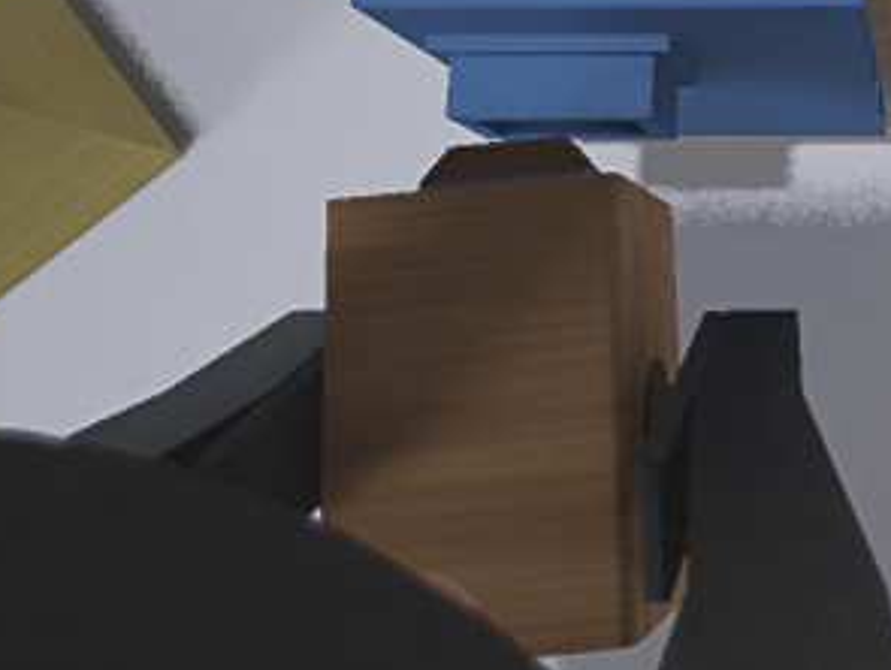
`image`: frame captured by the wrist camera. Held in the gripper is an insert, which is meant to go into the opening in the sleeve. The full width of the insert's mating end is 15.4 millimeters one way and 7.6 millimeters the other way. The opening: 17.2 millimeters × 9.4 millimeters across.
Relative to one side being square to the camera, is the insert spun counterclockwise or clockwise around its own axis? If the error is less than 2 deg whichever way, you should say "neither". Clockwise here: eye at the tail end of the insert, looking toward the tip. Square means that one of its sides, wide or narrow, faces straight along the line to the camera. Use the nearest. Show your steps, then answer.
Across its tip, its midline runs from (459, 151) to (570, 140)
Square to the camera, that would run from (456, 147) to (572, 143)
So it's rolled about 18° counterclockwise
=> Counterclockwise

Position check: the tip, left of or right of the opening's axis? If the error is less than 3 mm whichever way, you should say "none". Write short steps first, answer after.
Tip at (515, 145), opening at (566, 129)
Gap along the axis ≈ 4.7 mm
Pushed straight in, it lands at (519, 97)
Its miss has a component of 49.2 px left
Scale that way ≈ 10.11 px/mm
Offset = 49.2 / 10.11 = 4.9 mm
=> Left

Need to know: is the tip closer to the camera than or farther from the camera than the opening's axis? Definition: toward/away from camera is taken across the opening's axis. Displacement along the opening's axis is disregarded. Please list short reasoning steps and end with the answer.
Tip at (515, 145), opening at (566, 129)
Gap along the axis ≈ 4.7 mm
Pushed straight in, it lands at (519, 97)
Its miss has a component of 28.9 px closer to the camera
Scale that way ≈ 1.83 px/mm
Offset = 28.9 / 1.83 = 15.8 mm
=> Closer

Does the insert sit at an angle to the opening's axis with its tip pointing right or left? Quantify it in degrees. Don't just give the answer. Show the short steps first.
Tip at (515, 145)
30 mm back along its center line: (520, 471)
If it were straight, that would be at (488, 473)
The difference has a component of 32.0 px right
At about 11.69 px/mm, that's 32.0 / 11.69 = 2.7 mm
Its tail end leans asin(2.7 / 30) = 5° that way, so its tip points left
=> Left, 5 deg

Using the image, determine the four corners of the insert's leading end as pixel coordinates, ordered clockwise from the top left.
(449, 146), (562, 135), (578, 145), (469, 155)

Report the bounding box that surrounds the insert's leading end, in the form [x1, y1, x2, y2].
[449, 135, 578, 155]

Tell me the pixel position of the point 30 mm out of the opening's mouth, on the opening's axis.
(546, 412)
